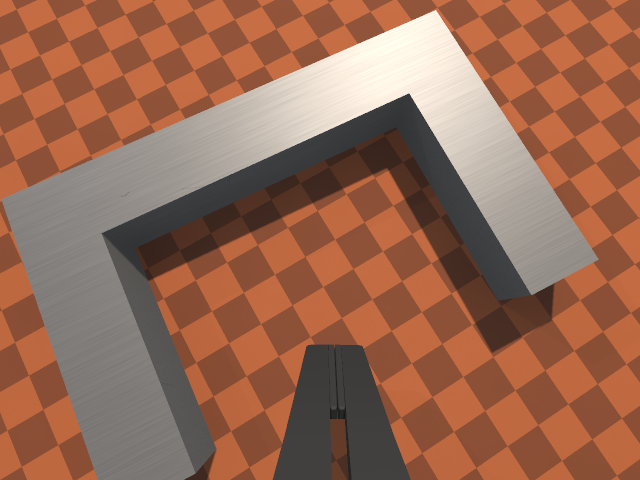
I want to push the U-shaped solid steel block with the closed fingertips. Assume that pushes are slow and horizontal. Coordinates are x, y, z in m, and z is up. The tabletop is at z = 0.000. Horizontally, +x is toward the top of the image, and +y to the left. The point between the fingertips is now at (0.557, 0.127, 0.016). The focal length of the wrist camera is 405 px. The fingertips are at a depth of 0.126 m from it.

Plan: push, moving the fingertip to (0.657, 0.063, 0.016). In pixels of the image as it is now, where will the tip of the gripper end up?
(506, 63)

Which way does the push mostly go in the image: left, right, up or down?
up

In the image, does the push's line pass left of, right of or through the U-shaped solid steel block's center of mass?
Right of it

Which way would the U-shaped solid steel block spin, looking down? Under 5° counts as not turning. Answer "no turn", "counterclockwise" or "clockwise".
counterclockwise
